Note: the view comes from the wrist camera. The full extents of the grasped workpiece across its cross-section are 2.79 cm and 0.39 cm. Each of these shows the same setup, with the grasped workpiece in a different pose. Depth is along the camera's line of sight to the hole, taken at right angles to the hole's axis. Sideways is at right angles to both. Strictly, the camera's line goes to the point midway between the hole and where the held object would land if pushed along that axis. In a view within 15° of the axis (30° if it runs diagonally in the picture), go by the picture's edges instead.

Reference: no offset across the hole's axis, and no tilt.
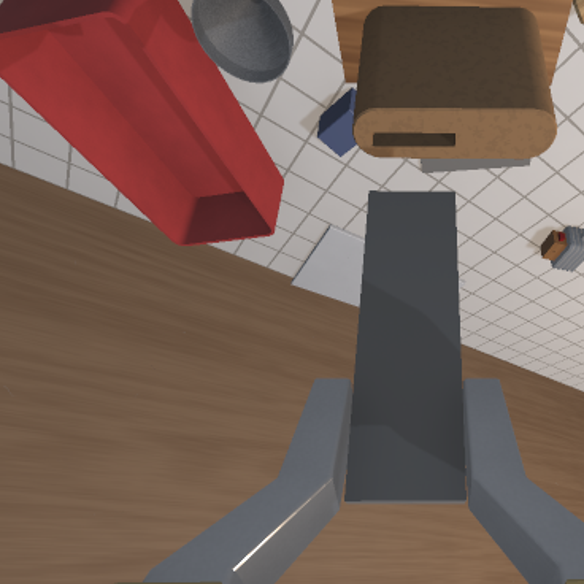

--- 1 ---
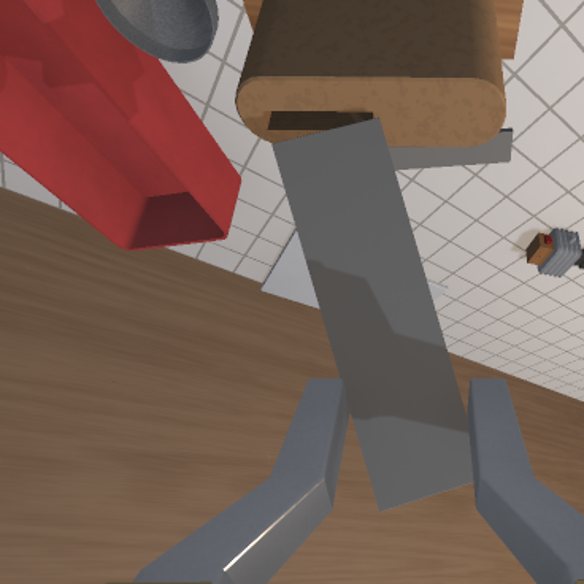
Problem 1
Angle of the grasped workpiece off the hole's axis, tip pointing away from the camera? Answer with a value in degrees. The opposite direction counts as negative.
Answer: -19.1
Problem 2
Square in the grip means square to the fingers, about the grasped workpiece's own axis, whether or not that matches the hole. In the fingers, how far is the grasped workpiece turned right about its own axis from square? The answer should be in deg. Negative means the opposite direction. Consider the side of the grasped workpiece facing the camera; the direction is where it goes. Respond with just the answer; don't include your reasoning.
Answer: 3.8
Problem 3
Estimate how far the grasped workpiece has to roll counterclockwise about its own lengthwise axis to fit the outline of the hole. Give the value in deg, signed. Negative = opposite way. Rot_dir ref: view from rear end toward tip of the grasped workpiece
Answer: 0.0
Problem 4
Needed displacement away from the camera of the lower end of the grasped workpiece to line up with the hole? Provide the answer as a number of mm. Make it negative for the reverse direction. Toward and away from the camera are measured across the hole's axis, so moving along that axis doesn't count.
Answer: 3.2
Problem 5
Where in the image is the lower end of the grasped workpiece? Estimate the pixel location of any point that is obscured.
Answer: (327,134)

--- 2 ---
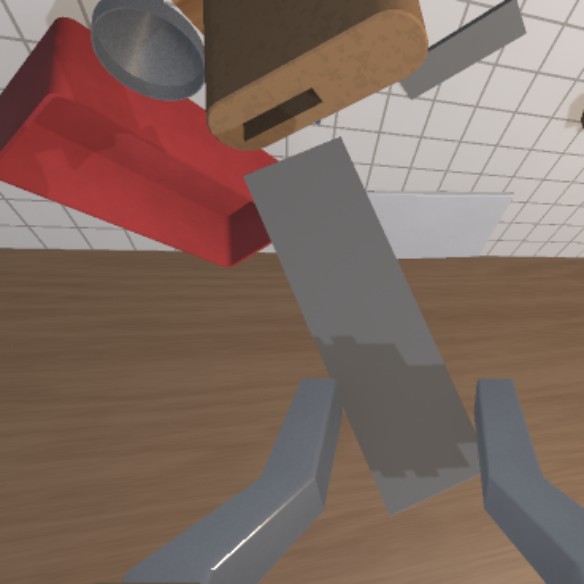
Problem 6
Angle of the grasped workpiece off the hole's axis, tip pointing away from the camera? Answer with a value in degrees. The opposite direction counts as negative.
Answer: -8.0
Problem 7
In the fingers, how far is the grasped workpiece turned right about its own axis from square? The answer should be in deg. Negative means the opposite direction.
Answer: 0.8
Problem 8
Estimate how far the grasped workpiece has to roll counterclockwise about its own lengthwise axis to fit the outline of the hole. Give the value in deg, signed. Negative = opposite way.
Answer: 18.6
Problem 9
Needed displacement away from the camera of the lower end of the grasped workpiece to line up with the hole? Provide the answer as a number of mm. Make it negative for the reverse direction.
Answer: 8.6
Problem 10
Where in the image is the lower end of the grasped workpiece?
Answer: (294,159)

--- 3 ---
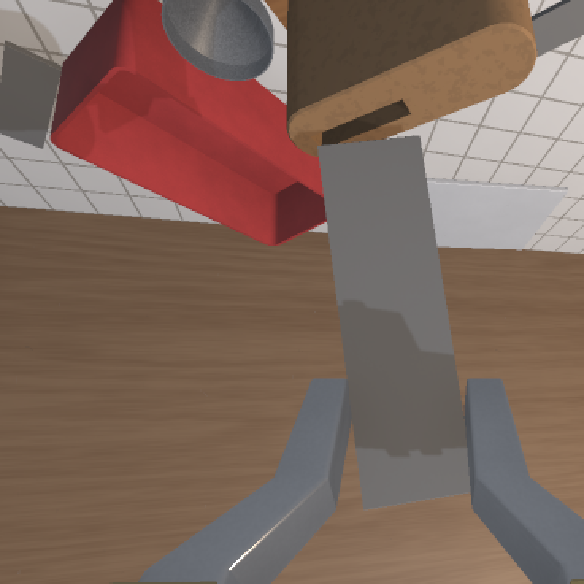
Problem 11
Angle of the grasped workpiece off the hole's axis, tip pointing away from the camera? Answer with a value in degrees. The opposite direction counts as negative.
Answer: -7.8
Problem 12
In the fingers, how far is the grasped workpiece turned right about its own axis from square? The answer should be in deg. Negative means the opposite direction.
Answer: 2.3
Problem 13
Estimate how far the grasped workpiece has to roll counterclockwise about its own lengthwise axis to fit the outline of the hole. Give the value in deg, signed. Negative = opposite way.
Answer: 24.2
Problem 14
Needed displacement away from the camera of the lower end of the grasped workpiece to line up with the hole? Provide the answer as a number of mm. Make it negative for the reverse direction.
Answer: 1.6
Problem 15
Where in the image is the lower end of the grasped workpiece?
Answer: (369,144)

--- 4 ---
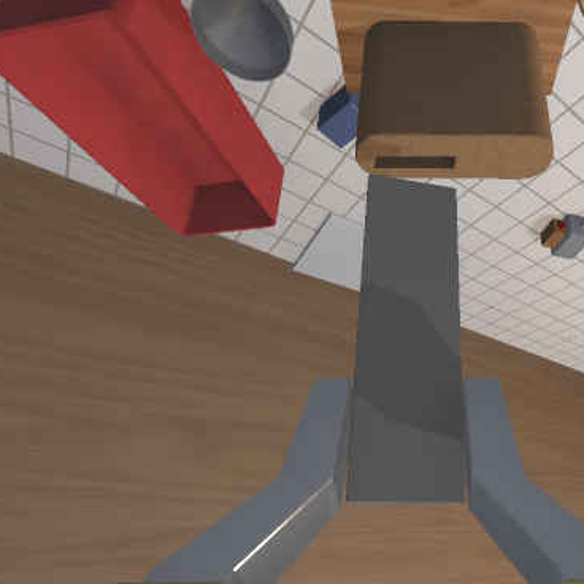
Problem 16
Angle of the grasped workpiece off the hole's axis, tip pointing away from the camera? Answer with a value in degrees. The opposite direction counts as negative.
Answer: 0.0
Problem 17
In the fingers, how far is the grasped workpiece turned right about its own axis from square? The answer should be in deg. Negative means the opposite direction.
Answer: 12.4
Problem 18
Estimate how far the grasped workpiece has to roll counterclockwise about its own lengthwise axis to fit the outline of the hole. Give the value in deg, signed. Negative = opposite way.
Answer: 12.4
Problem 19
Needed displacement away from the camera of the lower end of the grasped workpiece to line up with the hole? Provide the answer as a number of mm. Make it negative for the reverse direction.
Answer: 12.6
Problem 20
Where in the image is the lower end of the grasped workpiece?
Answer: (412,185)

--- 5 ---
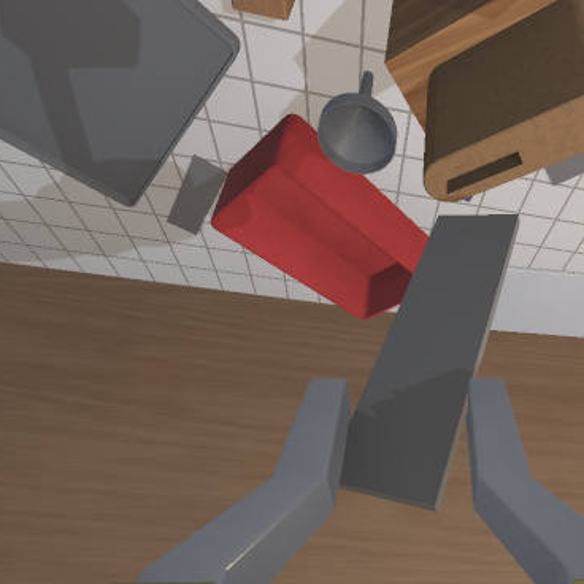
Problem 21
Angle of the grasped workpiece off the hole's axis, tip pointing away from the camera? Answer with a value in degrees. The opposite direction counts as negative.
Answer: 4.8
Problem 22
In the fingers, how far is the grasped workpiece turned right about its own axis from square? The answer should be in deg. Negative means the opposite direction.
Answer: -15.2
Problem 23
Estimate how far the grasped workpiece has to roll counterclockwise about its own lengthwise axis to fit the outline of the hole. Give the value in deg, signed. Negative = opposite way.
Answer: 12.9
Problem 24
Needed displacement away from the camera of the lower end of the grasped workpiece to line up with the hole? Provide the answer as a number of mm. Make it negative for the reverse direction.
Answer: -1.8
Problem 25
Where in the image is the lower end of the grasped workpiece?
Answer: (478,219)
